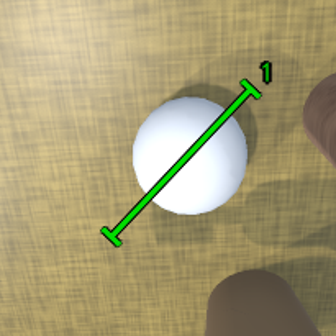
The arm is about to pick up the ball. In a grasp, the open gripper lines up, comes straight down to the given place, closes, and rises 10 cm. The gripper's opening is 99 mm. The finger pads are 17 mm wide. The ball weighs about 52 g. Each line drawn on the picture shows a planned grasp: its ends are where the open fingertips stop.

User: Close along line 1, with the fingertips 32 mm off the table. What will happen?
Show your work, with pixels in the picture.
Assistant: Open fingertips: (111, 236) and (250, 88)
Way in: clear.
The fingers overlap it by 23 mm from their tips.
Width at the pads: 53 mm
Once gripped, the pads press on it about 10° from head-on.
Weight: about 52 g
Center of mass: (189, 157), 2 mm horizontally from the middle of where it's gripped
The pads can hold that.
Answer: It's held firmly, and lifts cleanly.
